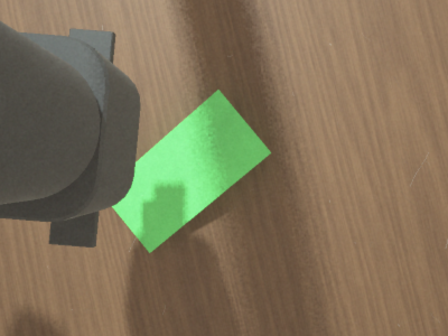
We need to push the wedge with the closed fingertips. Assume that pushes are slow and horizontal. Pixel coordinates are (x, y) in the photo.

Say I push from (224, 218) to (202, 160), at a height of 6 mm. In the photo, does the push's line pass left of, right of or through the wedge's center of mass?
Through it

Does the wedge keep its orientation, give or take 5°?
Yes.
